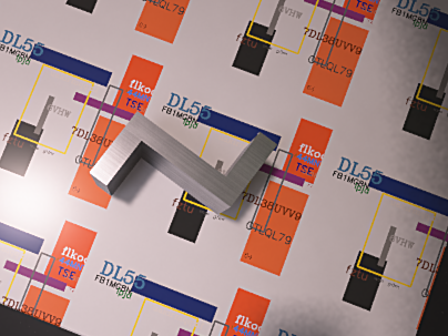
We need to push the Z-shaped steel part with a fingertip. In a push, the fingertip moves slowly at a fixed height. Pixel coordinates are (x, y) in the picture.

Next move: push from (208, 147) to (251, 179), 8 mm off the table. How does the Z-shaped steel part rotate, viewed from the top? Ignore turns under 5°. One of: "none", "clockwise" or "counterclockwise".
clockwise
